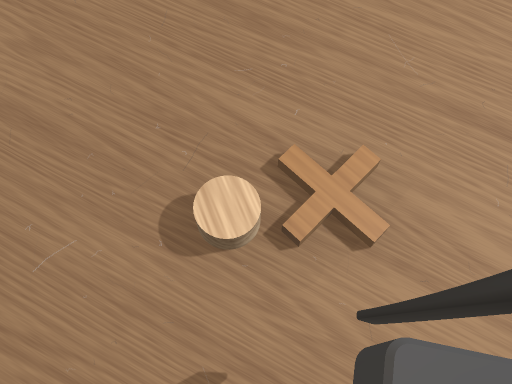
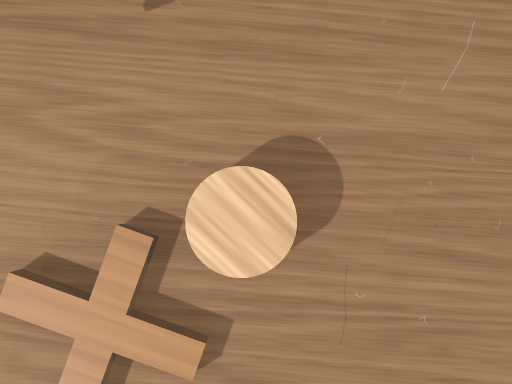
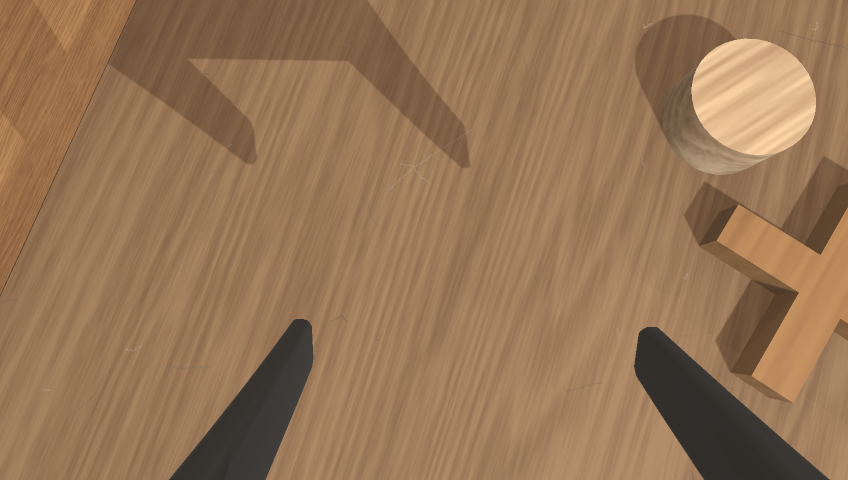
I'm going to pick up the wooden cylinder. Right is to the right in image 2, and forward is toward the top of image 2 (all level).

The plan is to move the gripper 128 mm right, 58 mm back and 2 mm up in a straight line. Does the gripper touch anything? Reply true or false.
false
